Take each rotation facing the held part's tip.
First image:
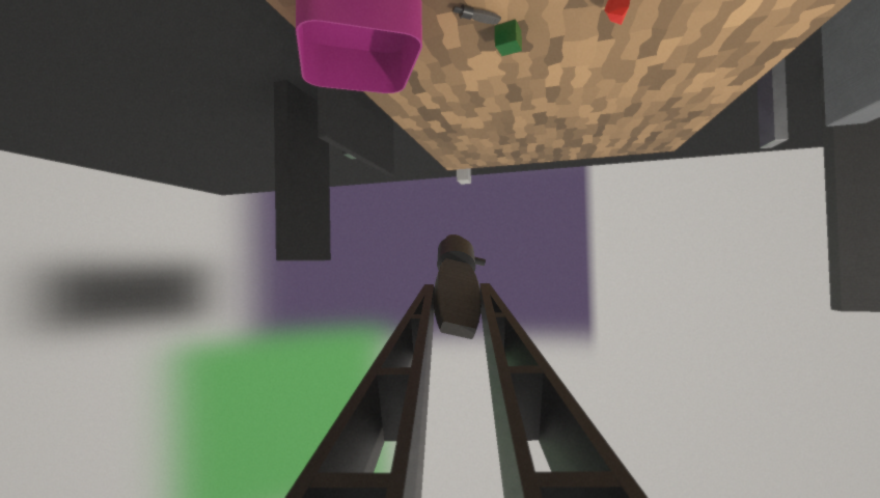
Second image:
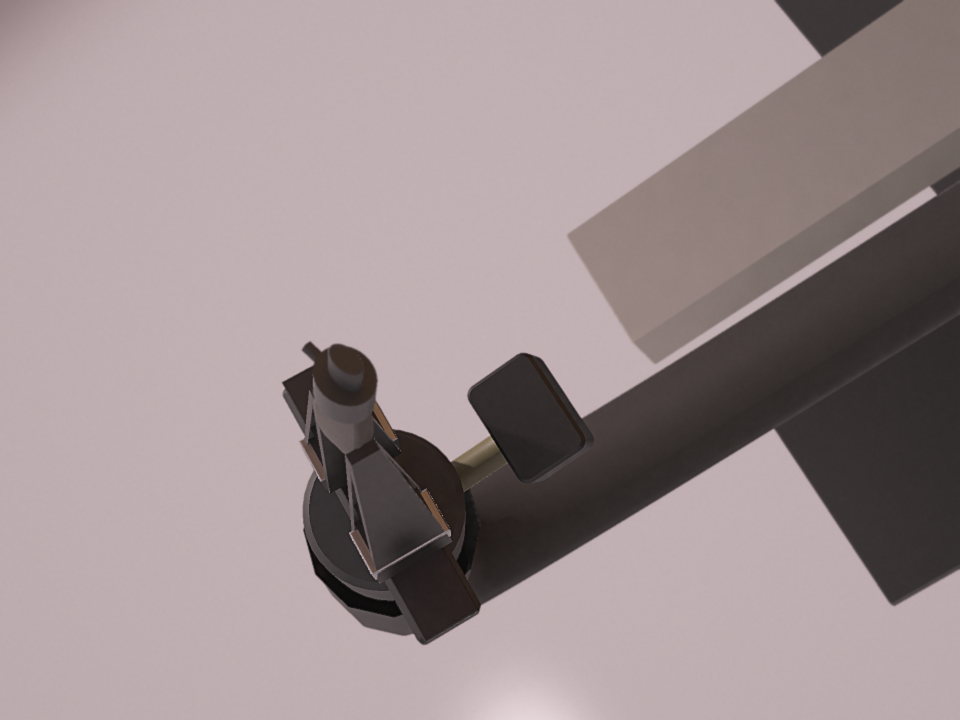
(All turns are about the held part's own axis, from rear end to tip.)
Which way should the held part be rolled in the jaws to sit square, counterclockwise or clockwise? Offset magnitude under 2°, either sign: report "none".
Clockwise
